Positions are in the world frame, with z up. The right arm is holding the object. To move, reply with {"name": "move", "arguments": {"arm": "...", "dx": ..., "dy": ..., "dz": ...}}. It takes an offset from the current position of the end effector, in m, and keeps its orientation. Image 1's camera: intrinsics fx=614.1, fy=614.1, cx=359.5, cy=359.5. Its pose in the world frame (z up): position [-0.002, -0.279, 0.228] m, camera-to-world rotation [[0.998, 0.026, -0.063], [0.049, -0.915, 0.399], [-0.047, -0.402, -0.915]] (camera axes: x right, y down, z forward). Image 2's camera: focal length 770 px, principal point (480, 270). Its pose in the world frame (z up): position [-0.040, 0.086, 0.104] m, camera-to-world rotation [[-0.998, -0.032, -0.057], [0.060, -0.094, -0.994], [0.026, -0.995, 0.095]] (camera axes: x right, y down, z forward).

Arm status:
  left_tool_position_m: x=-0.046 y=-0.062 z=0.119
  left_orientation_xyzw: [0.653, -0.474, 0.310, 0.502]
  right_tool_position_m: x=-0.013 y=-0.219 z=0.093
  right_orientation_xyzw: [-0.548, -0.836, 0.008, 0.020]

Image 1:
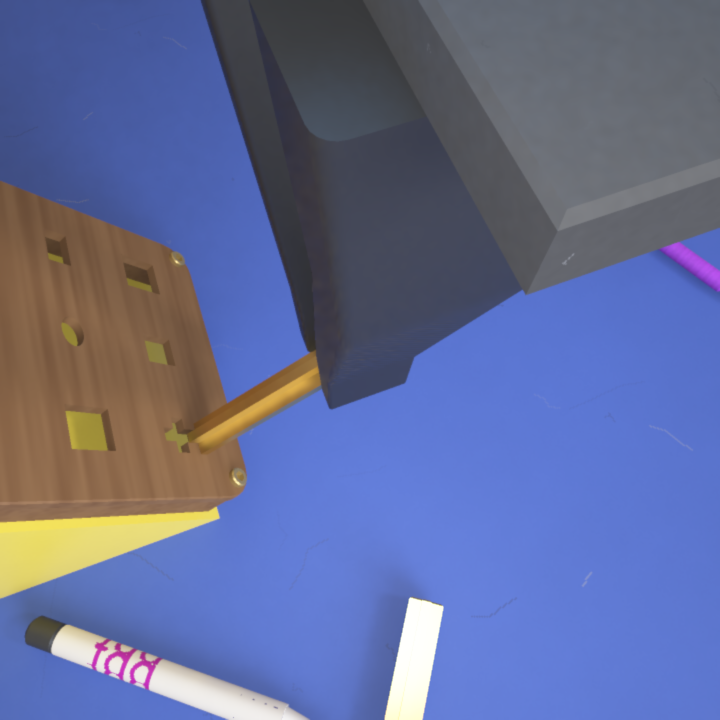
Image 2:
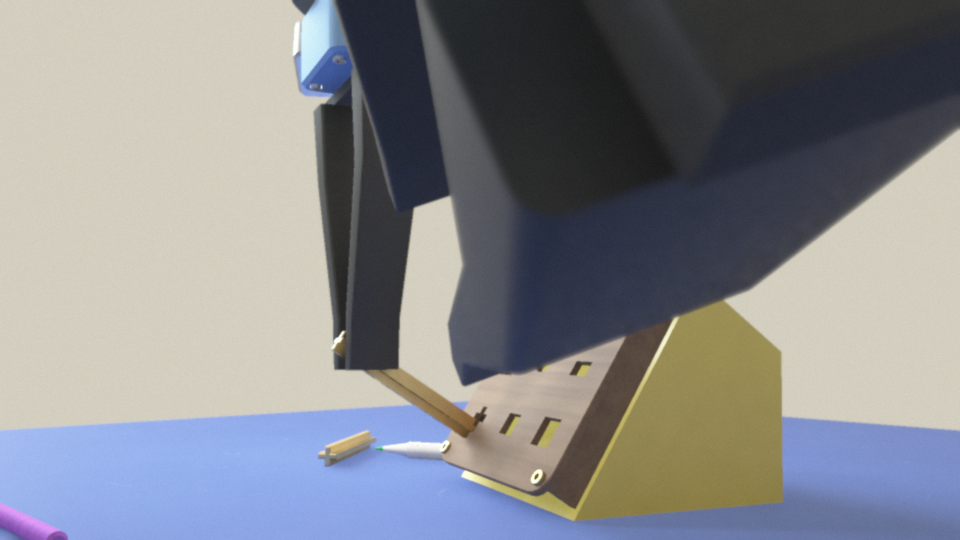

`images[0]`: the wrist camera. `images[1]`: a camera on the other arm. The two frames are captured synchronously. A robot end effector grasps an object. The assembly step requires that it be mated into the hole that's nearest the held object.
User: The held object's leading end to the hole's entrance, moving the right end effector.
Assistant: {"name": "move", "arguments": {"arm": "right", "dx": -0.004, "dy": 0.000, "dz": 0.005}}

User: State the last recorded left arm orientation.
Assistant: [0.653, -0.474, 0.310, 0.502]
